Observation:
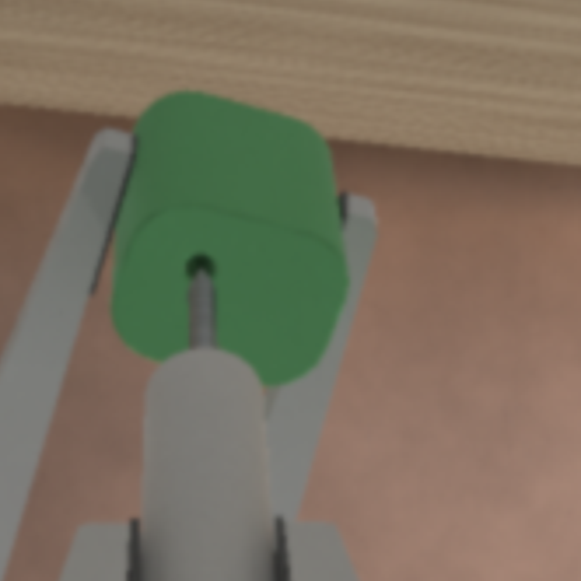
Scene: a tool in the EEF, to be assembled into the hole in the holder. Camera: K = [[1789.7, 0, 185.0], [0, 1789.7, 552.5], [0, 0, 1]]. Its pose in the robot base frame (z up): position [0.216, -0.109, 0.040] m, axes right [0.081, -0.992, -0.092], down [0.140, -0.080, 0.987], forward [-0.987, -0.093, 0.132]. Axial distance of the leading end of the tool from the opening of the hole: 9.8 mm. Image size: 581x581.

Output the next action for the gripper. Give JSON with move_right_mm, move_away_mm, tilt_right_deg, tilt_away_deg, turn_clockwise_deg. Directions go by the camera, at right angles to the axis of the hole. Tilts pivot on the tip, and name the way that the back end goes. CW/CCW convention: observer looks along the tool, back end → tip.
{"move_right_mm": -0.2, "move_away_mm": 5.1, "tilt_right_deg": 0, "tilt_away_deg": 0, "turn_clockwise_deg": 0}

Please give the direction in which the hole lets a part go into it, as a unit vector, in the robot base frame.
[-0.87, -0.02, -0.50]

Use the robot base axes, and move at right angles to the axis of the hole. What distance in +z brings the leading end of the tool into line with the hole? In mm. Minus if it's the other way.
4.4

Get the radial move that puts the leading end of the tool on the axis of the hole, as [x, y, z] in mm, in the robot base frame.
[-2.5, -0.6, 4.4]
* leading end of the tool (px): [201, 270]
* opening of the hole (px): [200, 269]
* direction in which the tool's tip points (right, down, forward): [0.00, -0.61, 0.79]
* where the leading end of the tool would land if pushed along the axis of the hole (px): [201, 230]
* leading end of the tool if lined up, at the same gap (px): [201, 310]
